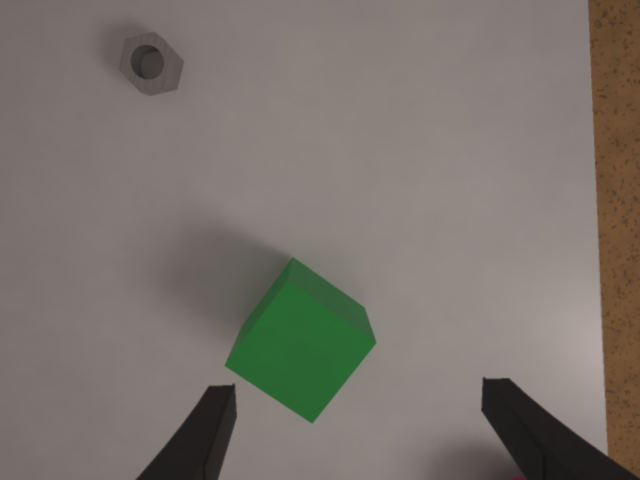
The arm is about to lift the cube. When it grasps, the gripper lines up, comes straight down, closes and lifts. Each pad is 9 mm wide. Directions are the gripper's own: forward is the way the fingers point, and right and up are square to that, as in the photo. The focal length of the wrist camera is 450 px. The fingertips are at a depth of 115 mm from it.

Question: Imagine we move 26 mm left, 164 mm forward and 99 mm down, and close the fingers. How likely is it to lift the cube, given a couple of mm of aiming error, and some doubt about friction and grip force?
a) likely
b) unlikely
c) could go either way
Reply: b

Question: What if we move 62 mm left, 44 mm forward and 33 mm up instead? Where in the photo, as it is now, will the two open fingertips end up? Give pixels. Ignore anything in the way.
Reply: [69, 246] and [255, 242]

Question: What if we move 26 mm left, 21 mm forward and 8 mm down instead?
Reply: [162, 389] and [369, 384]

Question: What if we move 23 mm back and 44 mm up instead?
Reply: [203, 247] and [534, 240]

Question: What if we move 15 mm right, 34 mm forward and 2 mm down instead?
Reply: [299, 351] and [489, 347]

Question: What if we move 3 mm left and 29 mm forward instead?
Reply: [242, 352] and [439, 347]

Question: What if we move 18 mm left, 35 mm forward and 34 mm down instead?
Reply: [207, 438] and [388, 433]

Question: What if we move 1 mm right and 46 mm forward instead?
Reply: [262, 332] and [438, 328]
